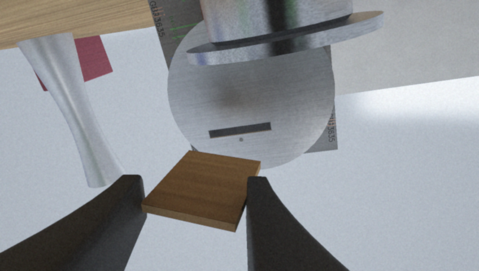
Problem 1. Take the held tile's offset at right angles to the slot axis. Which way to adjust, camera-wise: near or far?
Near.
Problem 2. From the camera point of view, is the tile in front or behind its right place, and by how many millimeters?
Behind, 2.3 mm
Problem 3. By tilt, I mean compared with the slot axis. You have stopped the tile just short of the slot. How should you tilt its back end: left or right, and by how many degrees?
Right, 8°
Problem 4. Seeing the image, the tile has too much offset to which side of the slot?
The left
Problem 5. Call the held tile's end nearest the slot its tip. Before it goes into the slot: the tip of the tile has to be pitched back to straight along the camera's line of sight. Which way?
Away from the lens
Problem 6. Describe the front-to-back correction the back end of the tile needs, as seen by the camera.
Leaning toward the camera
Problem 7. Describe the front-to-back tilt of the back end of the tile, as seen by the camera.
Leaning away from the camera
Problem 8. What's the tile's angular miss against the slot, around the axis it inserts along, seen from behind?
13 degrees clockwise
